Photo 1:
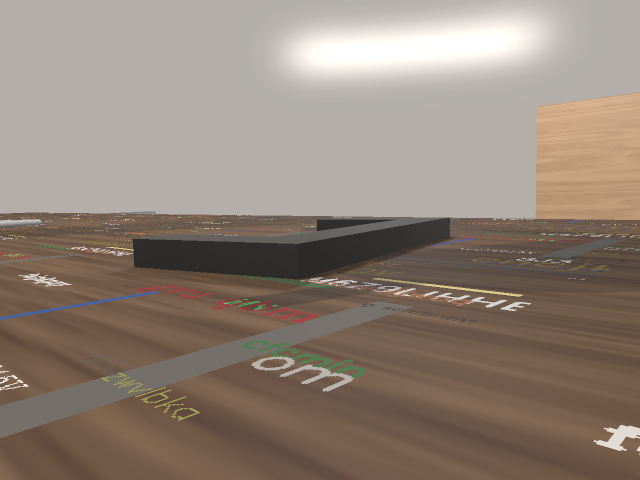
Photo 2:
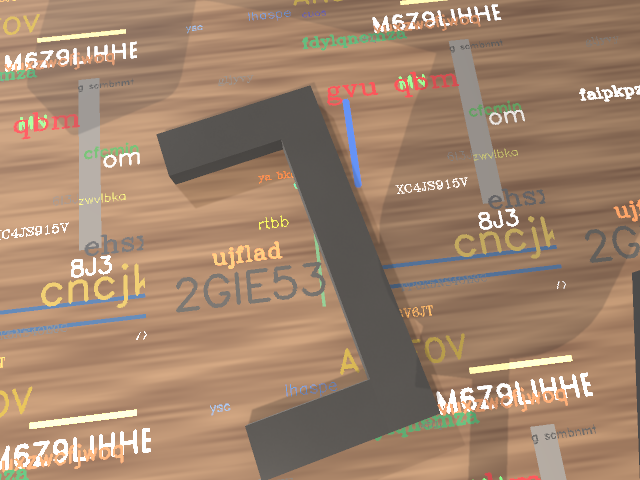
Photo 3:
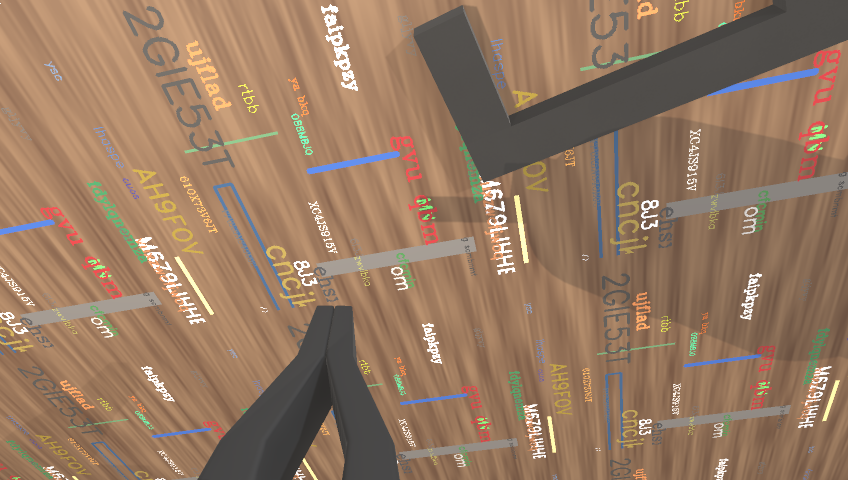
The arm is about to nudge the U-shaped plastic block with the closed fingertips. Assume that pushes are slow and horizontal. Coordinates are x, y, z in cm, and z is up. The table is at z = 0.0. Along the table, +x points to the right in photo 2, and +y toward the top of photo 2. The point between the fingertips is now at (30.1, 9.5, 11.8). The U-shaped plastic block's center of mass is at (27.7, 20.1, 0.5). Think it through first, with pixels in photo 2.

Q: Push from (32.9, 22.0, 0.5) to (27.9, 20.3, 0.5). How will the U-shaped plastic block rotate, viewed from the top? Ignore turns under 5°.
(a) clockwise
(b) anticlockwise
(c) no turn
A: Center of mass: (313, 258)
Path: (438, 213) to (319, 254)
The line of the push goes through the center of mass.
That leaves almost no lever to turn it.
Answer: c
